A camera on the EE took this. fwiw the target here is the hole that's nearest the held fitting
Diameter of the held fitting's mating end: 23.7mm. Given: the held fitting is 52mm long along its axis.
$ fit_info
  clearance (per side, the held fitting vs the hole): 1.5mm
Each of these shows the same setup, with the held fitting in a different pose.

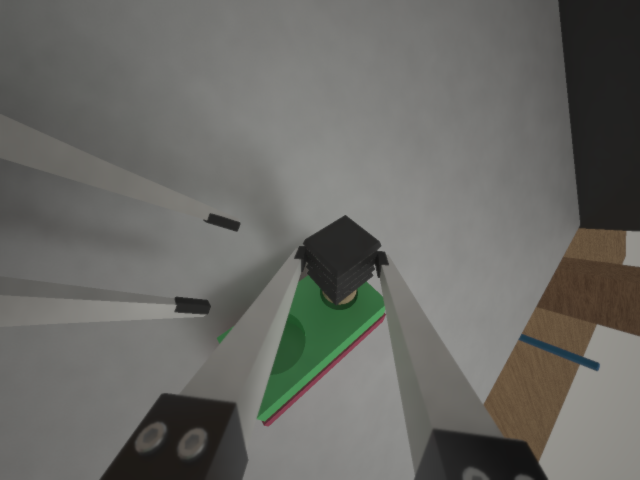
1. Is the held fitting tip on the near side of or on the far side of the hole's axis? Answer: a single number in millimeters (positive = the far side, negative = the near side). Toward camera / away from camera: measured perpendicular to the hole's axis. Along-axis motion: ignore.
0.0
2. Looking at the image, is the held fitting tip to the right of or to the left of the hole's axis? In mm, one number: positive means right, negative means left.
0.0
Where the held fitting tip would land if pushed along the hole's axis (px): (338, 292)
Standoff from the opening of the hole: 4.4 mm

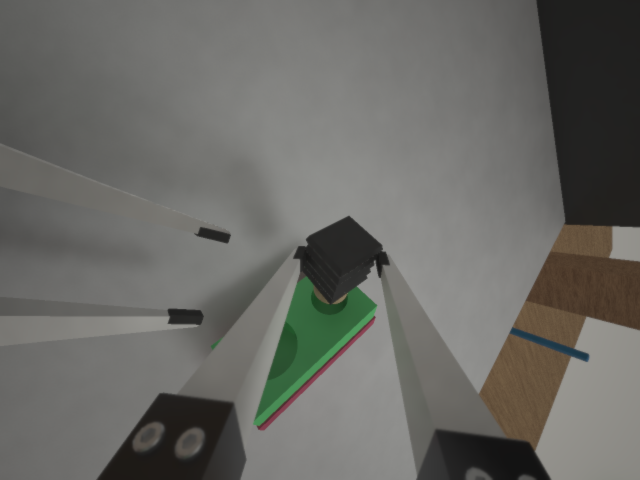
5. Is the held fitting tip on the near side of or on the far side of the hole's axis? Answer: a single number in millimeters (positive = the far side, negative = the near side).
+0.2
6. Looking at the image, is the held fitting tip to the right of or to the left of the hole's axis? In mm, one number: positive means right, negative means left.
+0.6
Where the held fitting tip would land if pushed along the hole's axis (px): (330, 296)
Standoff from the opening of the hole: 11.8 mm

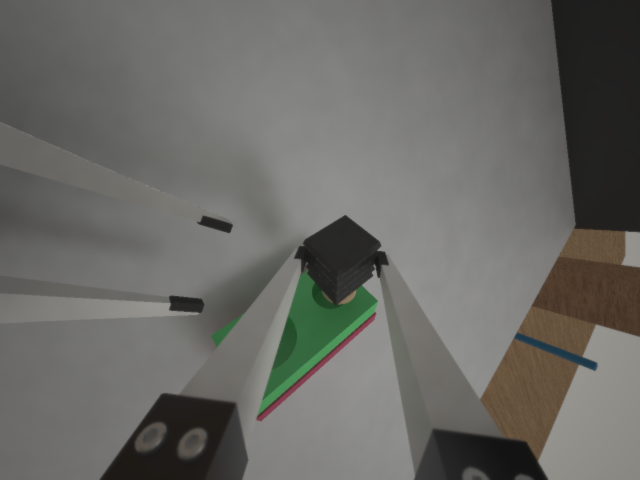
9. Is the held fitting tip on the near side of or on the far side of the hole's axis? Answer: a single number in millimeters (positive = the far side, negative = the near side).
-2.4
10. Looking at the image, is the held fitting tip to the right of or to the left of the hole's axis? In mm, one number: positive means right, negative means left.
+6.2
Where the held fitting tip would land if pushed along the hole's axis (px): (338, 294)
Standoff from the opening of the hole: 8.5 mm

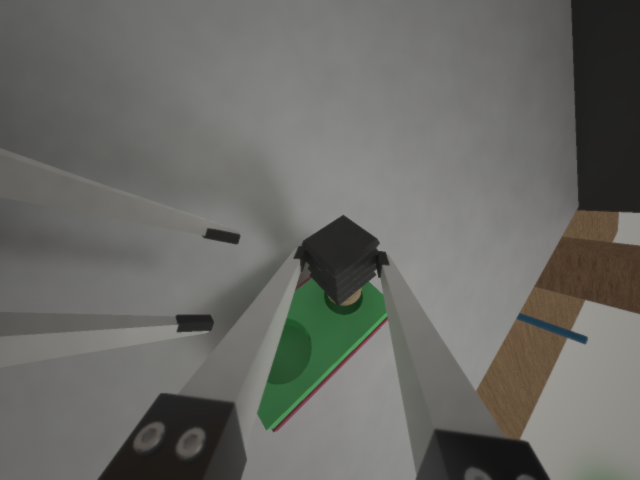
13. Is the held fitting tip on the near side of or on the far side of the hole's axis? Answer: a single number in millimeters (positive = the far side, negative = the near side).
+2.5
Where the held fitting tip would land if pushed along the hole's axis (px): (343, 292)
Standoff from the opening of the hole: 3.4 mm

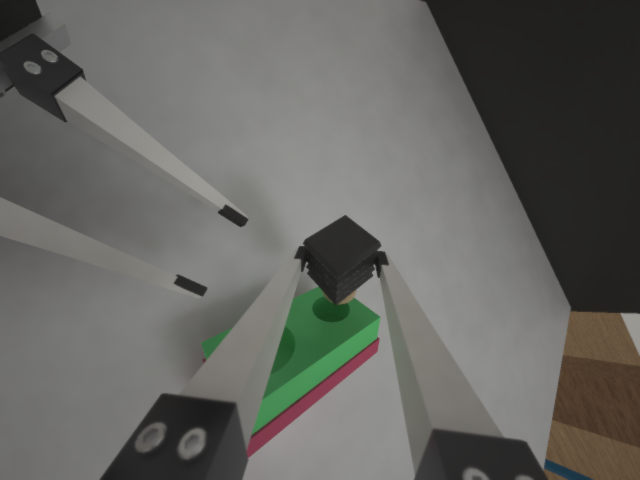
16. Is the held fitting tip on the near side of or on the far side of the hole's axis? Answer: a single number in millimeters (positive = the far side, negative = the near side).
+2.7
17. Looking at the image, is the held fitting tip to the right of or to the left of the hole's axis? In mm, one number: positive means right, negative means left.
+4.9
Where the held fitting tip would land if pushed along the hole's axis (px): (338, 305)
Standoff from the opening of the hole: 15.2 mm
